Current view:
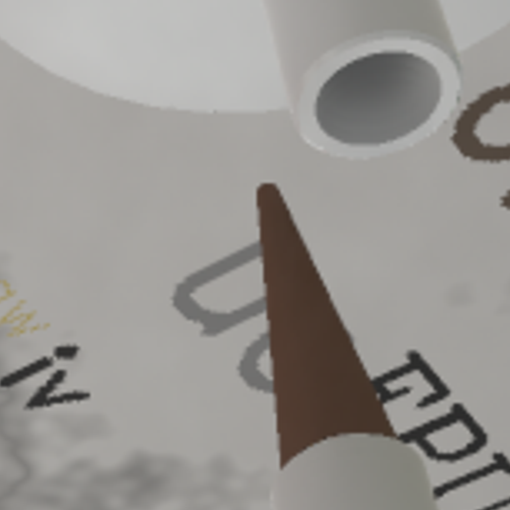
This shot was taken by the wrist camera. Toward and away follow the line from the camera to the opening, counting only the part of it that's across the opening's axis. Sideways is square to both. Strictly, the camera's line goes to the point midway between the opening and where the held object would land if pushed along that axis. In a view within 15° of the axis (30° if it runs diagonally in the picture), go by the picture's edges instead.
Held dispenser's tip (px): (267, 190)
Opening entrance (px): (378, 99)
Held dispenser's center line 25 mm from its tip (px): (337, 445)
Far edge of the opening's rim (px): (388, 142)
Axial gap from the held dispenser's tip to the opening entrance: 1.3 mm
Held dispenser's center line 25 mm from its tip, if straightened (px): (333, 459)
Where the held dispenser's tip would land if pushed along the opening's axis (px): (264, 178)
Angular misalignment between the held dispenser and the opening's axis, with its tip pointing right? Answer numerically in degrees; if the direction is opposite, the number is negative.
-1.1
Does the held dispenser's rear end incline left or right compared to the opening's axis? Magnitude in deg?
Right, 1.1°
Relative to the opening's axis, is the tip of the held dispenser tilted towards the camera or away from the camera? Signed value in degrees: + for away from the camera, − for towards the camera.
+2.9
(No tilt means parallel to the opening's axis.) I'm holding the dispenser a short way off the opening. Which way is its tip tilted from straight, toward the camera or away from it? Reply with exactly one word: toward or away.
away
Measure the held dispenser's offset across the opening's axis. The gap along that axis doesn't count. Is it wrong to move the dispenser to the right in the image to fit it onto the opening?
No
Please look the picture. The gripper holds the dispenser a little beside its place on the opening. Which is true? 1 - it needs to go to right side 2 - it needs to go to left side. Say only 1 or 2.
1
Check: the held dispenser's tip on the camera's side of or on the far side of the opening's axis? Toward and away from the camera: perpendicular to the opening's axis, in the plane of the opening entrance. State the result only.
Far side
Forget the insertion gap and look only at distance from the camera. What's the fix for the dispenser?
Move it toward the camera.
